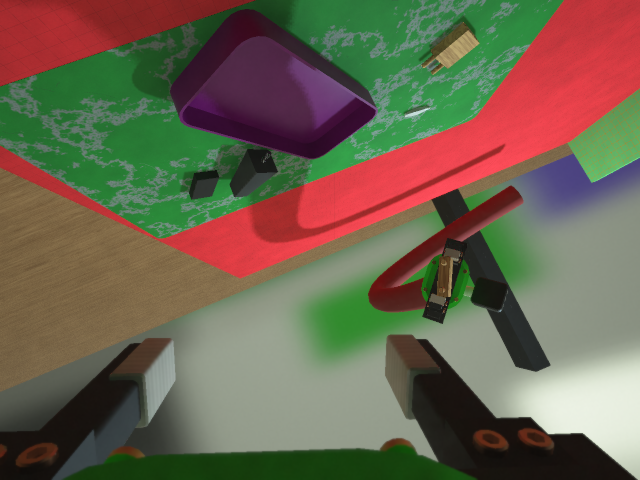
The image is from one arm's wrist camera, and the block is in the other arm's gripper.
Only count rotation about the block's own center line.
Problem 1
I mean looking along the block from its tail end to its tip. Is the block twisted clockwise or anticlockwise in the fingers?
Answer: Clockwise
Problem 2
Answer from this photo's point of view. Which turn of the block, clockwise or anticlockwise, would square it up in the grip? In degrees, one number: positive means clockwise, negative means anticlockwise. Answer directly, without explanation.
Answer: +13
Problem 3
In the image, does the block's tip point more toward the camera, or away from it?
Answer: Toward
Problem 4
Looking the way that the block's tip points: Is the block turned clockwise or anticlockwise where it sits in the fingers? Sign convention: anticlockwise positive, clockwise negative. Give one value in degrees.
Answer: -13
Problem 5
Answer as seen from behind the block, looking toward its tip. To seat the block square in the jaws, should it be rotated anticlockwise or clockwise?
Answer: Anticlockwise
